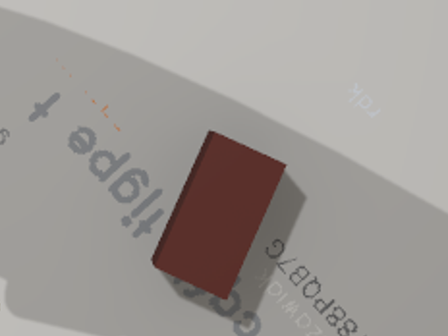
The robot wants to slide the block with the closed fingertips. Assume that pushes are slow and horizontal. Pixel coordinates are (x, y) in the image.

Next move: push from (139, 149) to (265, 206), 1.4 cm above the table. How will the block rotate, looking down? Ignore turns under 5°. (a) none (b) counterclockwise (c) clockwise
c
